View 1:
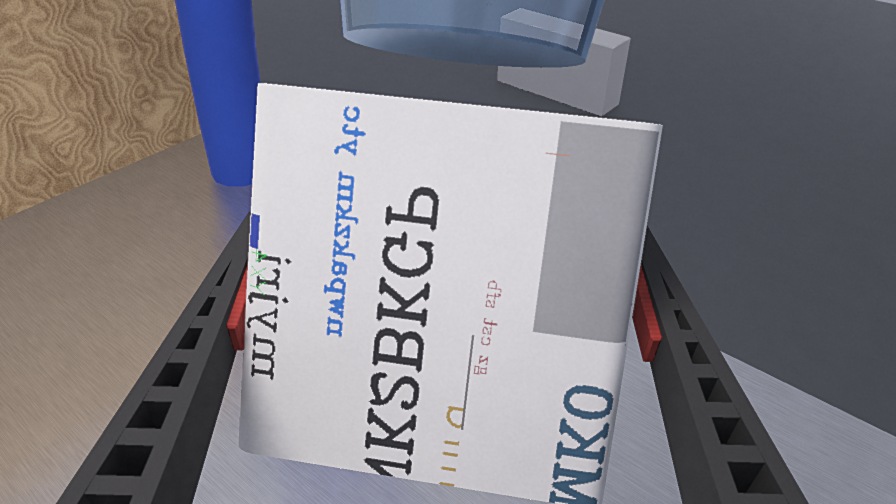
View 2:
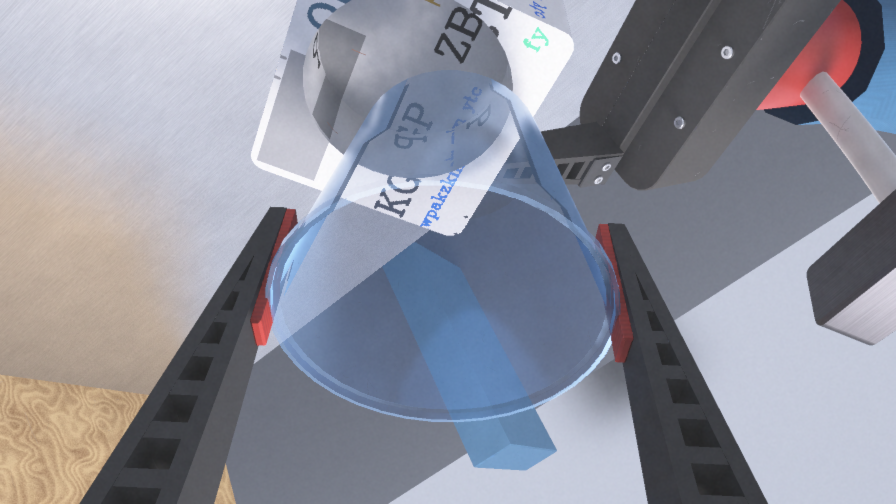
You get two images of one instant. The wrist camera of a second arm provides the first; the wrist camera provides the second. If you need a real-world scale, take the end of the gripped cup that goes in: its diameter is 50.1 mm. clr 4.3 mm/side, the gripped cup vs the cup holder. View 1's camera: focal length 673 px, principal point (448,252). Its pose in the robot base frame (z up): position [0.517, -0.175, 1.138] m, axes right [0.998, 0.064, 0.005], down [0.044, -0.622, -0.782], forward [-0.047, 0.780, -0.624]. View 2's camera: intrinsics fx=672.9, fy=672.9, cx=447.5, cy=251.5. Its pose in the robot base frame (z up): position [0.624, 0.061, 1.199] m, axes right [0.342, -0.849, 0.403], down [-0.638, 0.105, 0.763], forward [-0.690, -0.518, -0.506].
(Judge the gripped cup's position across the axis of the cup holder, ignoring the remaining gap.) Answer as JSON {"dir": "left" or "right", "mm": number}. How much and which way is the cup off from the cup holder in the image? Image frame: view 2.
{"dir": "right", "mm": 13.4}

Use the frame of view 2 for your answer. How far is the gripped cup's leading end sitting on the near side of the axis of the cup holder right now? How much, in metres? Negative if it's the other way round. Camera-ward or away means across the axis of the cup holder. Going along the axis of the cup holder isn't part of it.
-0.0105

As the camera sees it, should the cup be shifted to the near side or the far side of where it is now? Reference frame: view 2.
the near side

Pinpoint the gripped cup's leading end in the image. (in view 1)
(464,50)

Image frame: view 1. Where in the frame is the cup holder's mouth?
(490,113)

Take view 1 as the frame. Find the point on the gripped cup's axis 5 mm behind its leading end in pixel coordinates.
(467,25)

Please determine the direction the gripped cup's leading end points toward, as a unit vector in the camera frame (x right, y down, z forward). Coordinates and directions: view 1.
[-0.11, 0.98, 0.18]

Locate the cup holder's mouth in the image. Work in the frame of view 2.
(407,93)

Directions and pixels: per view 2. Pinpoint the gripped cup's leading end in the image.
(450,152)

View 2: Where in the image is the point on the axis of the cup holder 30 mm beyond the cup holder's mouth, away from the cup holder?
(398,153)

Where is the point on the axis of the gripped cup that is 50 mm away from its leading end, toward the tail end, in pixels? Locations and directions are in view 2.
(444,278)

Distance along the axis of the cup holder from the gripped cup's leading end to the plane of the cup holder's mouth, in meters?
0.0116 m

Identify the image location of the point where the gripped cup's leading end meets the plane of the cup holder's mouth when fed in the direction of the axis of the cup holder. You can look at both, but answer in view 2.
(451,130)

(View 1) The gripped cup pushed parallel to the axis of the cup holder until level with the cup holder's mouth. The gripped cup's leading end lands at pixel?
(458,107)

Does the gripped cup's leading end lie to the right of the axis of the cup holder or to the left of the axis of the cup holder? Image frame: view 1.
Left

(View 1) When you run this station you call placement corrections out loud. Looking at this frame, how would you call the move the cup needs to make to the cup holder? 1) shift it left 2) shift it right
2
